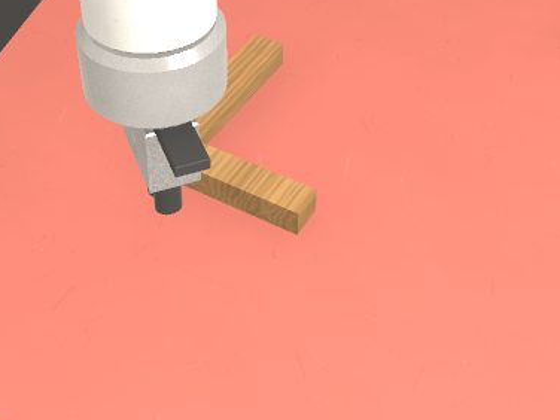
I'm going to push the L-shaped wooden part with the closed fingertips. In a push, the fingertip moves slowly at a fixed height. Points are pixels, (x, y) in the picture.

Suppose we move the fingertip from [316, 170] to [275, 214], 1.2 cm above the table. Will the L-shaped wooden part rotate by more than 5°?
Yes
